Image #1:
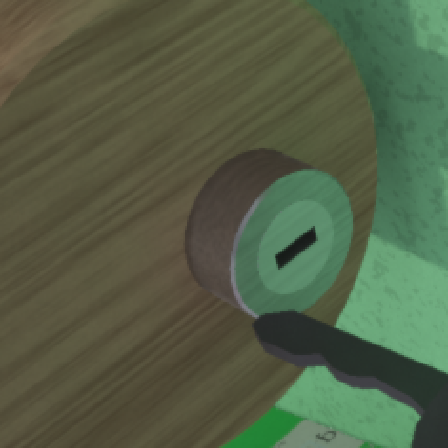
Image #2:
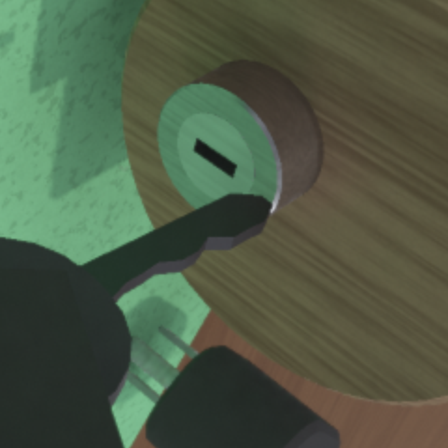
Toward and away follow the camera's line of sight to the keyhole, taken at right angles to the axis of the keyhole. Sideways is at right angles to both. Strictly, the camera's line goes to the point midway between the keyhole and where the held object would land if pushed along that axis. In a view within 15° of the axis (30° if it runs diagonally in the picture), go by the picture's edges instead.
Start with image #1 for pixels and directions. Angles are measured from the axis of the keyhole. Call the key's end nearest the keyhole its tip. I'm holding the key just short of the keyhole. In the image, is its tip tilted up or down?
Down
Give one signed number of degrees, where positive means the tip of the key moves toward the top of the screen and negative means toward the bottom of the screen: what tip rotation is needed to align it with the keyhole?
5
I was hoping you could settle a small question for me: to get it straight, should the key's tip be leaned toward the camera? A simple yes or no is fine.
No
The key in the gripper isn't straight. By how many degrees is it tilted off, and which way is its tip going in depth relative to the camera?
3°, tip toward the camera
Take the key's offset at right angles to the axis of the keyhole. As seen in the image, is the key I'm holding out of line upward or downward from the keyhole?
downward
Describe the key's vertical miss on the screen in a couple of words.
Too far down
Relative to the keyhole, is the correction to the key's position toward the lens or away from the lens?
Away from the lens
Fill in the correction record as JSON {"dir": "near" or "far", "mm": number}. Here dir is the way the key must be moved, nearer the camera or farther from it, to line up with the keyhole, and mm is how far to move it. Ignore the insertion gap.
{"dir": "far", "mm": 4.1}
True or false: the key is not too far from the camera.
True
